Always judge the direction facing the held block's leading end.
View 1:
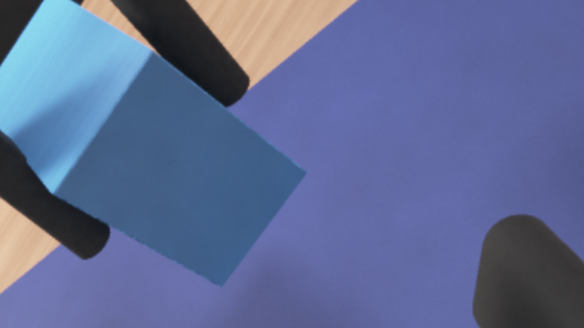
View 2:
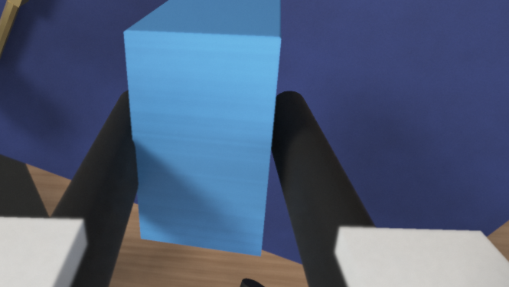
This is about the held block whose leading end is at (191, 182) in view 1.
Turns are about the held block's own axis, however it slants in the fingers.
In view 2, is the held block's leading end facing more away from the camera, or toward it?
away

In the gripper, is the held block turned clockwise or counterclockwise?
counterclockwise

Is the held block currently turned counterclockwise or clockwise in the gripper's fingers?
counterclockwise
